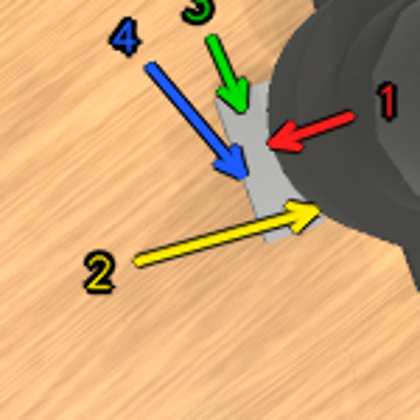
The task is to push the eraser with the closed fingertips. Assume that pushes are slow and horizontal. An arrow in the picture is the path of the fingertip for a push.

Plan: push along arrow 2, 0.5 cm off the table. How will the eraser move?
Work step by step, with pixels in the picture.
The push goes from (138, 261) to (314, 210).
In the picture, it goes mostly right.
The center of mass is at (268, 161).
The push's line passes below the center of mass.
Pushing right, below the center of mass, turns it counterclockwise.
Answer: It slides, and turns counterclockwise by about 45° (seen from above).
